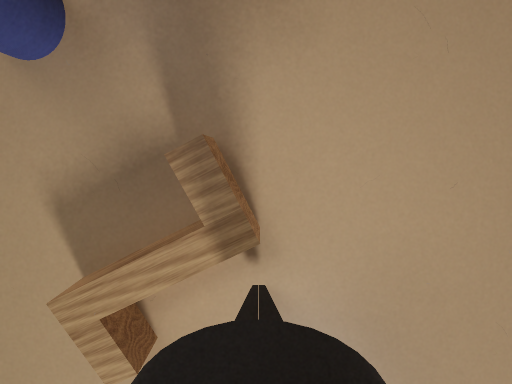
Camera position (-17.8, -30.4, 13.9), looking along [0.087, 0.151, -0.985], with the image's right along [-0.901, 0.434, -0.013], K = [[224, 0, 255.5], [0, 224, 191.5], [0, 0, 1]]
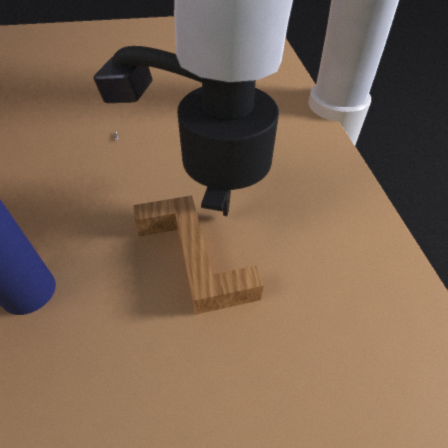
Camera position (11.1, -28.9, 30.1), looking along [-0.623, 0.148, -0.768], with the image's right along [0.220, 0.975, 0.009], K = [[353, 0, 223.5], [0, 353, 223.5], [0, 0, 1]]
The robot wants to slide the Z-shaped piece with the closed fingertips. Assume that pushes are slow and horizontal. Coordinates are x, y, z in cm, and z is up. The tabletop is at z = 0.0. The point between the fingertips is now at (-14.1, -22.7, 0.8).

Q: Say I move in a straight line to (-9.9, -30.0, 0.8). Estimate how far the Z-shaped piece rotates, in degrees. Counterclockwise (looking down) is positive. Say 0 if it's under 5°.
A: 36
